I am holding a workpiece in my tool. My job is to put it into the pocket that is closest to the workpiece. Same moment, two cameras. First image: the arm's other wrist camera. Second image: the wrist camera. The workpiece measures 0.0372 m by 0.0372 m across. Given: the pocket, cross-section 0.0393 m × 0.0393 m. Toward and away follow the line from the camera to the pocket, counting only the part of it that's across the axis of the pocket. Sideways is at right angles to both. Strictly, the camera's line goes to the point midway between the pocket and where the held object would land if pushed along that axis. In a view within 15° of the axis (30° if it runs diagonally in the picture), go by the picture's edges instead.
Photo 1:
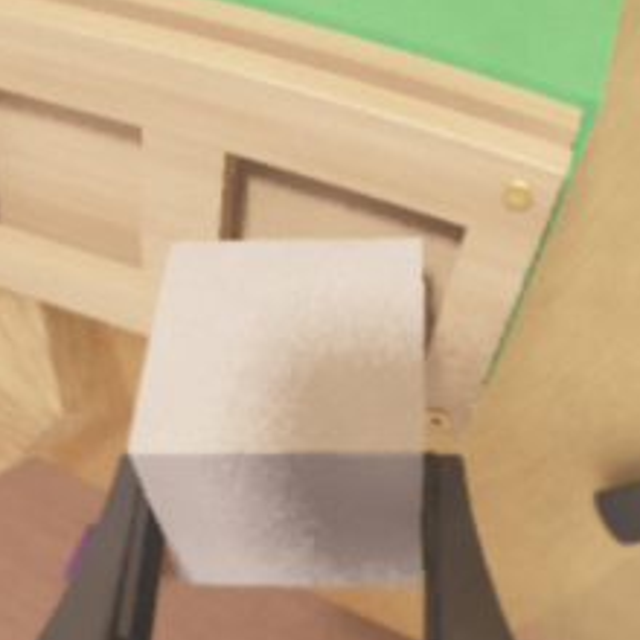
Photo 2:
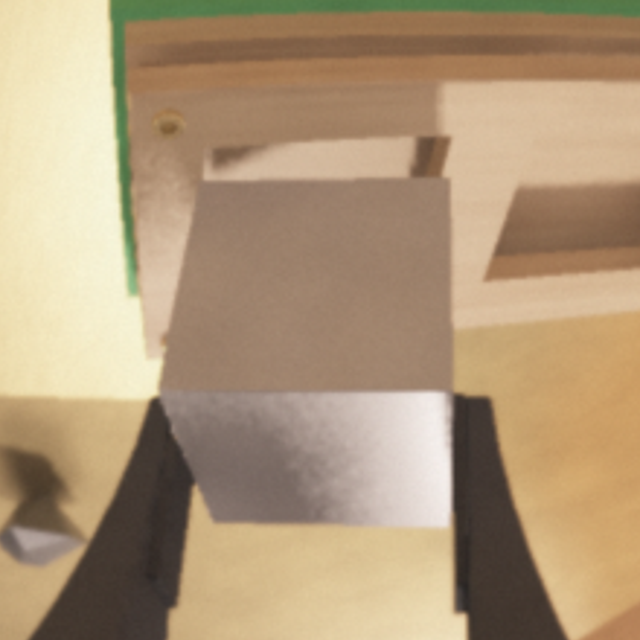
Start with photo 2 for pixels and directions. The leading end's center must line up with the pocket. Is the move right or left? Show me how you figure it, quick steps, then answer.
Leading end at (333, 261), pocket at (318, 226)
Gap along the axis ≈ 9.4 mm
Pushed straight in, it lands at (322, 218)
Its miss has a component of 6.0 px right
Scale that way ≈ 5.99 px/mm
Offset = 6.0 / 5.99 = 1.0 mm
So: Left
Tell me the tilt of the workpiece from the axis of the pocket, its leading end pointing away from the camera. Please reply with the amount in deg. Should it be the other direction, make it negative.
5
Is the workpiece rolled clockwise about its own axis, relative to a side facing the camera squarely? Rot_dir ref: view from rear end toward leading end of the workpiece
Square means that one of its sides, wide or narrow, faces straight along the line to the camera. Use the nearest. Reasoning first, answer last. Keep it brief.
Across its leading end, its midline runs from (220, 262) to (449, 260)
Square to the camera, that would run from (218, 251) to (448, 271)
So it's rolled about 8° counterclockwise
So: No
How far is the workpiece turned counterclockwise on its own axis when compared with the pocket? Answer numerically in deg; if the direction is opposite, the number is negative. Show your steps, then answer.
Across its leading end, its midline runs from (220, 262) to (449, 260)
Matched to the pocket, that would run from (218, 247) to (447, 275)
So it's rolled about 11° counterclockwise
So: 11
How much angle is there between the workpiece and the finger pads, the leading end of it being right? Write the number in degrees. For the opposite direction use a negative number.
0
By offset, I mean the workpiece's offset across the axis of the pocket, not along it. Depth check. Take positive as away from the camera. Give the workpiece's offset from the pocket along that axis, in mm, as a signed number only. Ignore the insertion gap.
-1.7
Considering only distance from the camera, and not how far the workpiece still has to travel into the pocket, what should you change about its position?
Move it farther from the camera
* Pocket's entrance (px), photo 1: (327, 276)
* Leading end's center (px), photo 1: (304, 322)
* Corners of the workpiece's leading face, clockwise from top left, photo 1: (171, 241), (421, 237), (419, 392), (209, 392)
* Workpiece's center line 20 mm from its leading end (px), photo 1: (296, 423)
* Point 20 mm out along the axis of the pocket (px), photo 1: (287, 362)
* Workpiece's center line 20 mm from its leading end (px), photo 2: (325, 362)
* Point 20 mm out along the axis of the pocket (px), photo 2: (342, 321)
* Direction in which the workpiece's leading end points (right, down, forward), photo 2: [0.00, -0.80, 0.59]
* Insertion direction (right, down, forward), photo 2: [-0.25, -0.81, 0.52]
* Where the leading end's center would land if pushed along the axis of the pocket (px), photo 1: (323, 283)
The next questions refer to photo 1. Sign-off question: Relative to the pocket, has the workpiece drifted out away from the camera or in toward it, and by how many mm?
Out away from the camera, 2.0 mm
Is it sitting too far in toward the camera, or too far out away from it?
Too far out away from it
